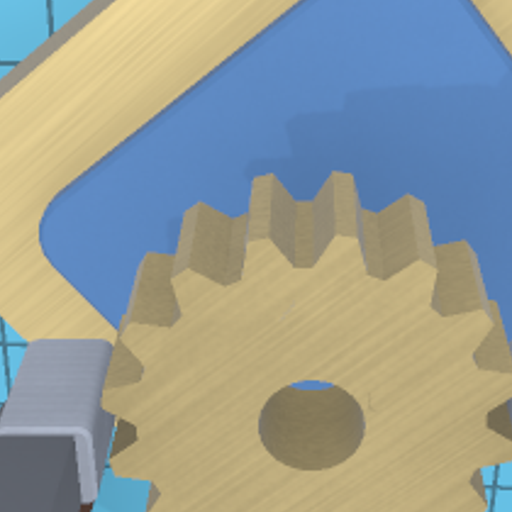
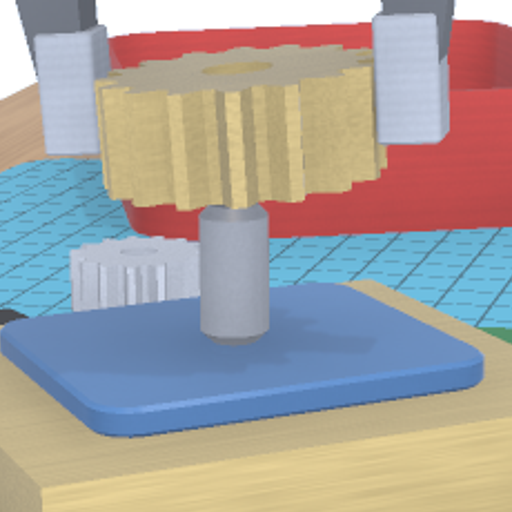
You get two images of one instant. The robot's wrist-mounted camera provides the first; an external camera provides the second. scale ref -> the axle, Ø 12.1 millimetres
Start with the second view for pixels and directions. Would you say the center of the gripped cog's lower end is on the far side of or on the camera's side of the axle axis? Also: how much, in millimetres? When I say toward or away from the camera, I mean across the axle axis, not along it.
Camera's side, 0.5 mm

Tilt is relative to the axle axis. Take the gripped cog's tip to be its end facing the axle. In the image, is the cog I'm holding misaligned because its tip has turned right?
Yes

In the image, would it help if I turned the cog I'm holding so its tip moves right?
No

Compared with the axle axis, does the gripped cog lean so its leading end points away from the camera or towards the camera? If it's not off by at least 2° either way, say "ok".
ok
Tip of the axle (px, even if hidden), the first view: (328,331)
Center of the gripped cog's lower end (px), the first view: (311,348)
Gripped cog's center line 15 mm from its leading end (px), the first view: (311,410)
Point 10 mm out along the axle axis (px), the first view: (325,371)
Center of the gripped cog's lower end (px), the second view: (244,177)
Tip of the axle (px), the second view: (233,203)
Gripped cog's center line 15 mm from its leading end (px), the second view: (238,88)
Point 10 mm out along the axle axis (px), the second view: (233,144)
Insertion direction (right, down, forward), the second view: [0.04, 0.93, 0.36]
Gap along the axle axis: 4.6 mm
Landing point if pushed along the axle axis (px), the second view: (244,203)
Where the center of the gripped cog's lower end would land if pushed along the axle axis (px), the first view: (313,331)
